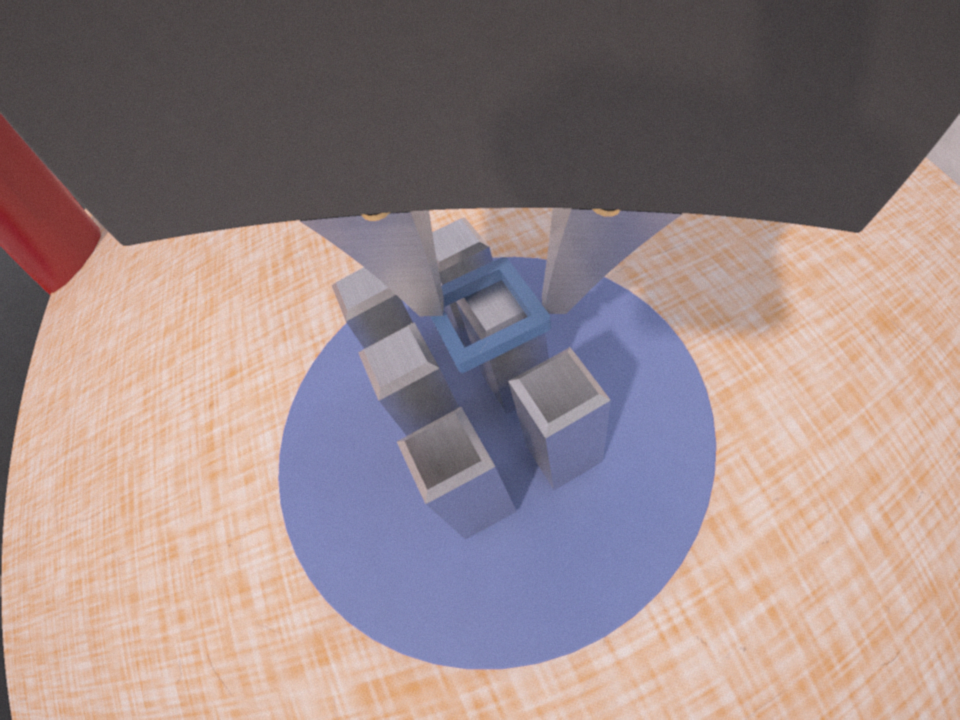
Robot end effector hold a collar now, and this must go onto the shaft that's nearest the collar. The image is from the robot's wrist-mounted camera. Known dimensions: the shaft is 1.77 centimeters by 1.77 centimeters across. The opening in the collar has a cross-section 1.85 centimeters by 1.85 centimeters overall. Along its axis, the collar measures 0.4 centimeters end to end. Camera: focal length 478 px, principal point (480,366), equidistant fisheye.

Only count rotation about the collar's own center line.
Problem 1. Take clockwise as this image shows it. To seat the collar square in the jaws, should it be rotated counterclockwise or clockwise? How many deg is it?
clockwise, 24.8 degrees
